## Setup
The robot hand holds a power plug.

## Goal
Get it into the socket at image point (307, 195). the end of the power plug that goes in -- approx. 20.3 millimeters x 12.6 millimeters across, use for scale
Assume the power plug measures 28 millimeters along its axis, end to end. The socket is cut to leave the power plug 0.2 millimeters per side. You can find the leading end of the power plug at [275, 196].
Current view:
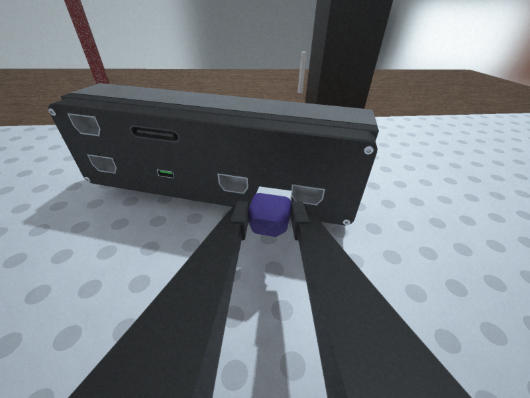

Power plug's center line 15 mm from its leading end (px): [270, 212]
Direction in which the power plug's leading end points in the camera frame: [0.21, -0.64, 0.74]
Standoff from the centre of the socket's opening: 20.1 mm
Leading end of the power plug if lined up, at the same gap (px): [304, 213]
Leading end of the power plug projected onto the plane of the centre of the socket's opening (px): [280, 179]

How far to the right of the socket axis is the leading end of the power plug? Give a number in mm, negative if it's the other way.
-20.3

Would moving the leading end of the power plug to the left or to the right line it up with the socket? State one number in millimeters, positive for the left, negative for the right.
-20.3

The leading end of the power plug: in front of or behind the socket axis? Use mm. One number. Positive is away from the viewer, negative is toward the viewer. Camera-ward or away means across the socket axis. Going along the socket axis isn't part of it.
-8.3

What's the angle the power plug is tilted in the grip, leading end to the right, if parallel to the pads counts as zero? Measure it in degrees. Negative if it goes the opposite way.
+12.3
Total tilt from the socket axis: 2.1°
